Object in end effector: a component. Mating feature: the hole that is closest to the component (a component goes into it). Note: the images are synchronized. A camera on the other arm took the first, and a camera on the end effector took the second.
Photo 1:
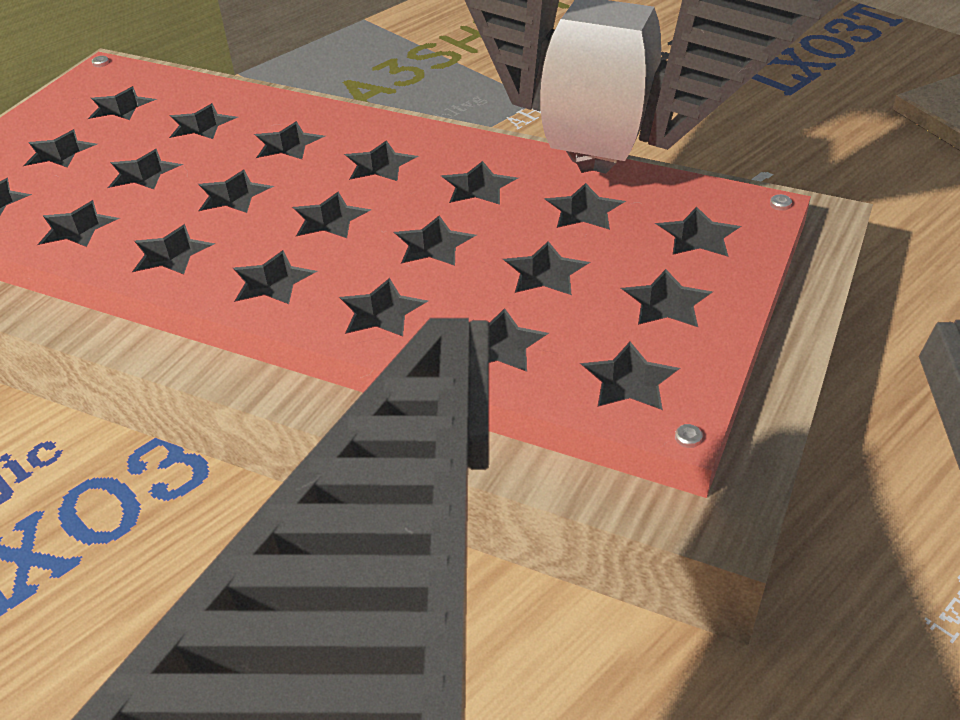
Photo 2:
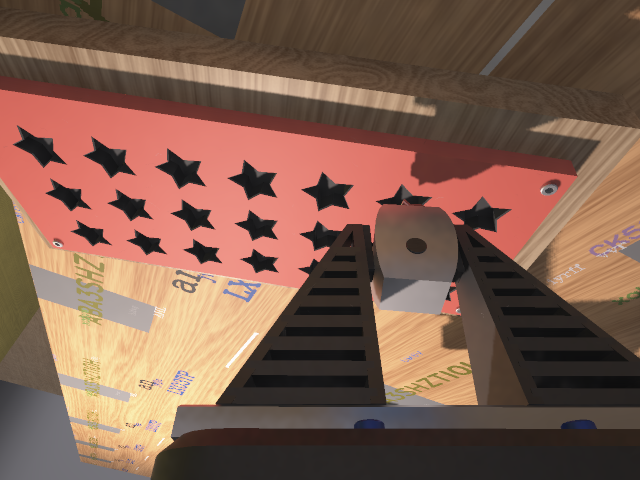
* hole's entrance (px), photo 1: (584, 207)
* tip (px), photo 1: (592, 165)
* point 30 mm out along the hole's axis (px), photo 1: (589, 82)
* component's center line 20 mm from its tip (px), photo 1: (601, 78)
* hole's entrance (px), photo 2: (404, 205)
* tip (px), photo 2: (406, 210)
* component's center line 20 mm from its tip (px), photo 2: (410, 257)
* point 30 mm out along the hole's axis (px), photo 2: (403, 279)
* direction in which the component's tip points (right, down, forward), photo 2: [0.11, -0.70, 0.70]
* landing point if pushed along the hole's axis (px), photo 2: (407, 193)
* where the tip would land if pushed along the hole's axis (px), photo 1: (590, 193)
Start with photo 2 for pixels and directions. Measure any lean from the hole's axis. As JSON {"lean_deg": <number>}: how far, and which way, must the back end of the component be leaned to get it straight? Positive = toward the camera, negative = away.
{"lean_deg": -4}
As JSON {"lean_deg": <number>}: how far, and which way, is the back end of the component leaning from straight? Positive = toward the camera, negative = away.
{"lean_deg": 4}
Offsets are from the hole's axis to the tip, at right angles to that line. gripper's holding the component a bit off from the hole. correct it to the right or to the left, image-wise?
to the left
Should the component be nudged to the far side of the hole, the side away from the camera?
Yes
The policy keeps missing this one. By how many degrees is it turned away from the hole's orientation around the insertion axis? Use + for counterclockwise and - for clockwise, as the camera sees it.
6°
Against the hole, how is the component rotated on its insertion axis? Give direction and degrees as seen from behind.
Anticlockwise 6°
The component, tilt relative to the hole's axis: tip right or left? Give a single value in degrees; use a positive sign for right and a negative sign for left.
-3
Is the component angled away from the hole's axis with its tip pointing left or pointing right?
left
